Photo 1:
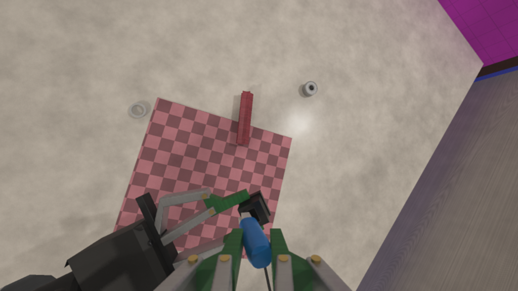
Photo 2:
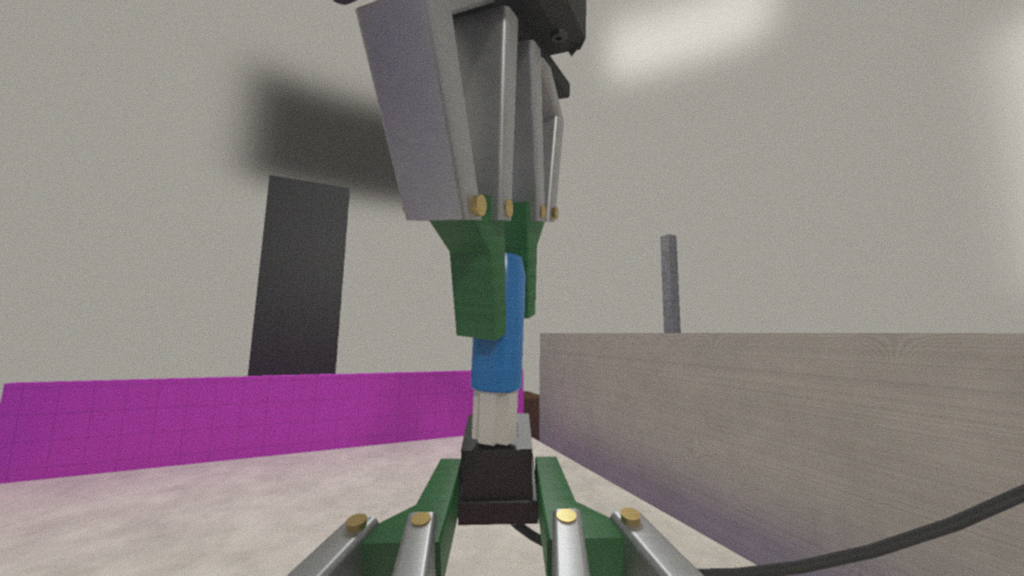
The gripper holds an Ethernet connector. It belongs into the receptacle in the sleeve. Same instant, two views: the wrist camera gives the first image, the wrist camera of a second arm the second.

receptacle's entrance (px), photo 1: (253, 216)
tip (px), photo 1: (245, 219)
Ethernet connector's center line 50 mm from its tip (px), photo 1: (259, 251)
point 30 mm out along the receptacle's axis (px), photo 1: (251, 234)
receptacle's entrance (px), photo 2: (497, 430)
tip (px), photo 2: (494, 439)
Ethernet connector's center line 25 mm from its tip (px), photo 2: (497, 355)
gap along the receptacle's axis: 0.14 cm
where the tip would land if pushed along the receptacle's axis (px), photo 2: (494, 443)
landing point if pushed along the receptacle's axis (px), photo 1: (245, 218)

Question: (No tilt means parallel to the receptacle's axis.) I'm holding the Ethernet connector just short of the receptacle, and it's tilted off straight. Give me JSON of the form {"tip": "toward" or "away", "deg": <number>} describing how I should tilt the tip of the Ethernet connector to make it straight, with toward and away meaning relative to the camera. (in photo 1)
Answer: {"tip": "toward", "deg": 6}

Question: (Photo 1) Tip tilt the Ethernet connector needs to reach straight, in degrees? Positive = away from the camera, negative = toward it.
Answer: -6°

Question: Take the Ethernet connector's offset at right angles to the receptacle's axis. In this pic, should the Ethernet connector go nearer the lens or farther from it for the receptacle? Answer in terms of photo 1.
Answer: Nearer

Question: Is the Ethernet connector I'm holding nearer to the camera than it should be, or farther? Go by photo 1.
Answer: It's farther than it should be.

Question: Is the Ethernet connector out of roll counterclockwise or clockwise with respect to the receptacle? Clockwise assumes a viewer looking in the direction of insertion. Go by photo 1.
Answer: clockwise

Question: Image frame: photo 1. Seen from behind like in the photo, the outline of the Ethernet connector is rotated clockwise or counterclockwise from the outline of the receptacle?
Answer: clockwise

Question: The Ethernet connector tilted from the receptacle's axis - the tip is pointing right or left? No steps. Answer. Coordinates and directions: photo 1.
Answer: left

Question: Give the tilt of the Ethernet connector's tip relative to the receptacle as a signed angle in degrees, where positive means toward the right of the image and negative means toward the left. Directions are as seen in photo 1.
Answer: -14°

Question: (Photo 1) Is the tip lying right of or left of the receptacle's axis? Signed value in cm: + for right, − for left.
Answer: -0.64

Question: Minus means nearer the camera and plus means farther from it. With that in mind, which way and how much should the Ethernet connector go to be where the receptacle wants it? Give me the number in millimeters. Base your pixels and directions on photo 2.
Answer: +7.2 mm
